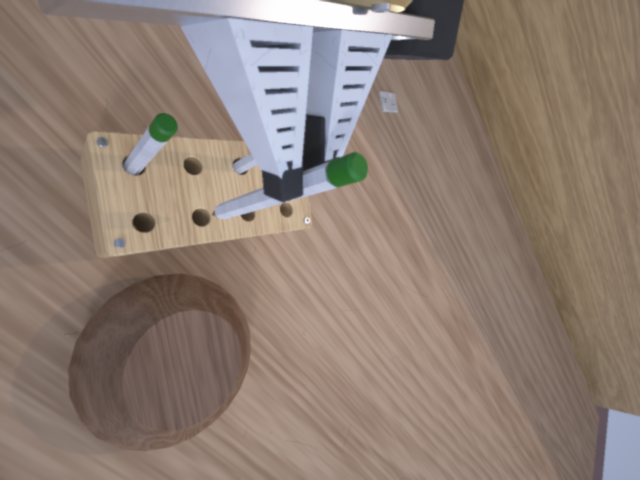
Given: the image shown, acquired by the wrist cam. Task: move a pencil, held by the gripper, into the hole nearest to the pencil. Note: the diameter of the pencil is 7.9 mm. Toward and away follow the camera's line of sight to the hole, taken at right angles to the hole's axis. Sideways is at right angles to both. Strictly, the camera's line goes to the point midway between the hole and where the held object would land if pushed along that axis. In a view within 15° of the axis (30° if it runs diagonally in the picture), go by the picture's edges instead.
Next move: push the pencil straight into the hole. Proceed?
Yes. It's lined up and straight, so guide it straight in.
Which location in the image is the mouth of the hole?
(201, 217)
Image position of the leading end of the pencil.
(212, 214)
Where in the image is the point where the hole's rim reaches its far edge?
(209, 214)
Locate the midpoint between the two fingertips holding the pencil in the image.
(303, 189)
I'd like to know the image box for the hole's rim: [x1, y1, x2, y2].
[192, 208, 210, 226]
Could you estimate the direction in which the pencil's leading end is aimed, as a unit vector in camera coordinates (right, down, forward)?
[-0.63, 0.06, 0.77]
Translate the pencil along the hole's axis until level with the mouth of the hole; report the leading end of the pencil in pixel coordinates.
(201, 218)
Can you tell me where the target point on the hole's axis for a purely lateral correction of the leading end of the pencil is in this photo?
(213, 213)
